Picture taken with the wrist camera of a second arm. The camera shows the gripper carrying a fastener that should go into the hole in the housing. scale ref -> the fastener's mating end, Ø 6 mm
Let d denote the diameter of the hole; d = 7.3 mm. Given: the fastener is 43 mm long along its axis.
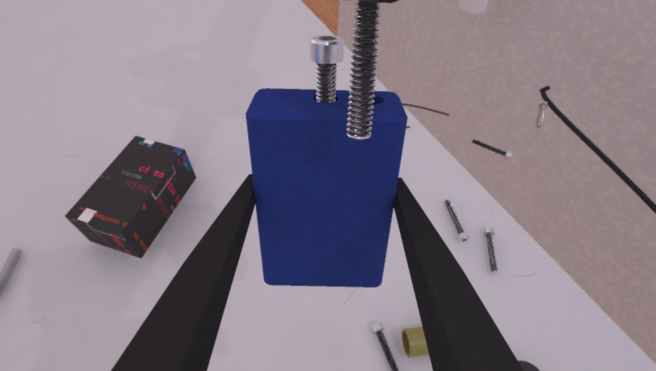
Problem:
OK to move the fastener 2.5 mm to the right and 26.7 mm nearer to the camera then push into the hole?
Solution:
Not yet. That move goes the wrong way. Swing the fastener's rear end 7 degrees nearer to the camera, pivoting on its leading end. Move the fastener 2.5 mm to the right and 26.7 mm further from the camera. Then guide it straight in.
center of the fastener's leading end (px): (358, 135)
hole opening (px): (371, 99)
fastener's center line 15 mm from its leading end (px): (363, 69)
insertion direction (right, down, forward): [-0.02, 0.82, 0.57]
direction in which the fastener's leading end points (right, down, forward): [-0.03, 0.89, 0.45]
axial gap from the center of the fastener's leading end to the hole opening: 1.2 mm
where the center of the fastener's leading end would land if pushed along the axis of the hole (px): (358, 140)
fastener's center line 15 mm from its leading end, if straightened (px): (363, 72)
